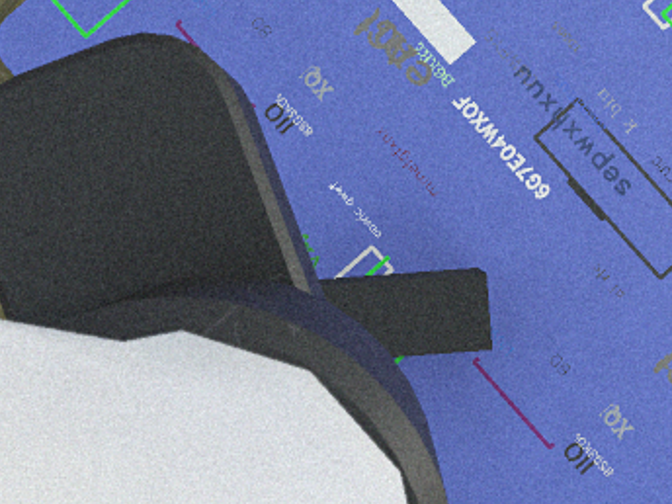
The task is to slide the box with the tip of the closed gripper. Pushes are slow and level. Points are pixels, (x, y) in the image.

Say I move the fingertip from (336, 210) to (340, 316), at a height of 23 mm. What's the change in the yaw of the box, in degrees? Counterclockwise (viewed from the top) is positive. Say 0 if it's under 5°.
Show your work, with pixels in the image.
In the image, it goes mostly down.
The center of mass is at (394, 313).
The push's line passes left of the center of mass.
Pushing down, left of the center of mass, turns it counterclockwise.
Answer: 33
